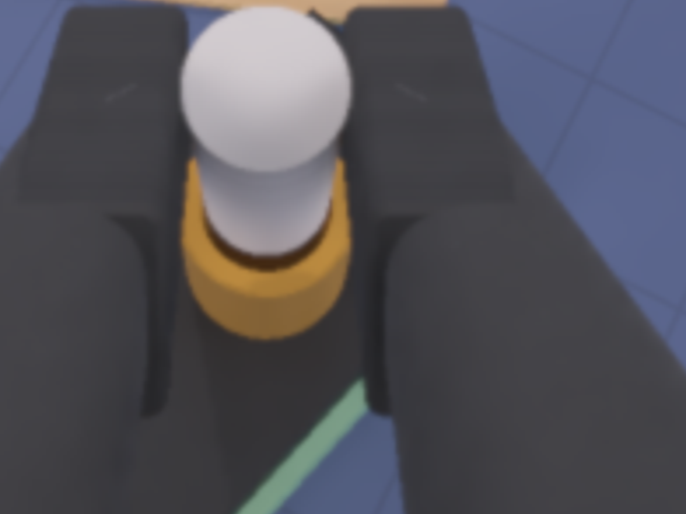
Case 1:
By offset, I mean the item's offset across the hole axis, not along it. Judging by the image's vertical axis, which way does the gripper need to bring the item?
Up

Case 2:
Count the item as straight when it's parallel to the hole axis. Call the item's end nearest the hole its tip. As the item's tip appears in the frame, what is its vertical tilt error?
Tip tilted up

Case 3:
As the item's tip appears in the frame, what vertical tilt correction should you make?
Tip tilted down

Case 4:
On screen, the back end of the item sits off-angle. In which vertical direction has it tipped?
Down
